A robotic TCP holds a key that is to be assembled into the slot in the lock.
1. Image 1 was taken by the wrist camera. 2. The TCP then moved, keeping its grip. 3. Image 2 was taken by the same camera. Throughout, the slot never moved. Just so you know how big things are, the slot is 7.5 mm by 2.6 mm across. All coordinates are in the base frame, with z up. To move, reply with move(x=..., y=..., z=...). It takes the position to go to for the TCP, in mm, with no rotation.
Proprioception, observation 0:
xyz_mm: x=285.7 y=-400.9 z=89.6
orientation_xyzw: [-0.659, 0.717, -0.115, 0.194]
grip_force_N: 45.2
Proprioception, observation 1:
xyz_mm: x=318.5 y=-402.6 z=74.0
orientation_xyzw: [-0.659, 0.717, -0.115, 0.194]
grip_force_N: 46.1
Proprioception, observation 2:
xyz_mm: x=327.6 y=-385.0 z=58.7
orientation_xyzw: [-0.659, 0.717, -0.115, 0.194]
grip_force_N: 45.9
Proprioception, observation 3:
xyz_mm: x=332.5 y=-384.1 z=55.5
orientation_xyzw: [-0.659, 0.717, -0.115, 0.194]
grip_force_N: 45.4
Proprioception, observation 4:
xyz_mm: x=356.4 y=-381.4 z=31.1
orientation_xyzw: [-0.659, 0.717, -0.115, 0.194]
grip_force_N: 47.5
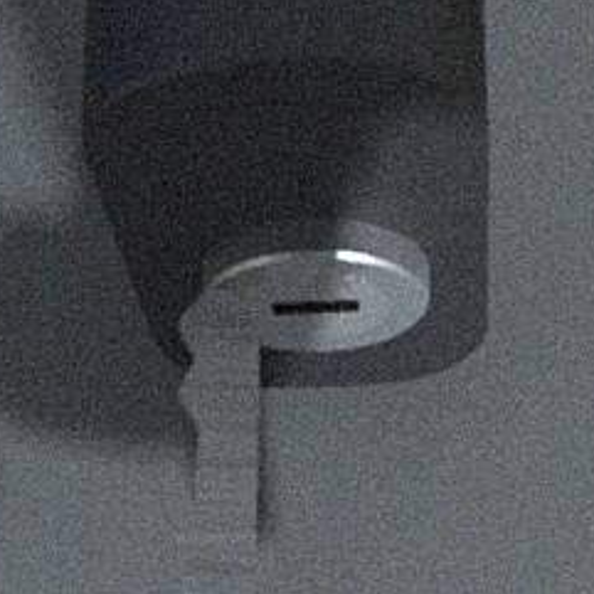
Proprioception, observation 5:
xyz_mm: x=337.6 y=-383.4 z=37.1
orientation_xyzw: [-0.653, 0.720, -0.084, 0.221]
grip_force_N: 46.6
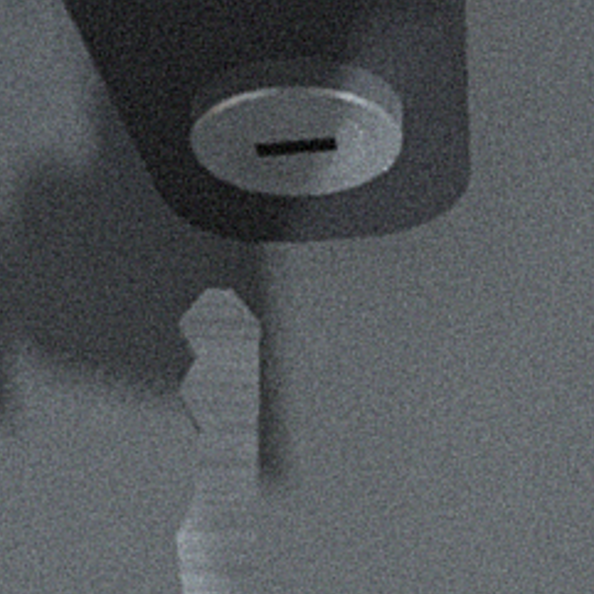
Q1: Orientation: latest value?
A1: [-0.653, 0.720, -0.084, 0.221]
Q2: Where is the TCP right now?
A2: x=337.6 y=-383.4 z=37.1
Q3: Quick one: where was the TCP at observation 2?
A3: x=327.6 y=-385.0 z=58.7
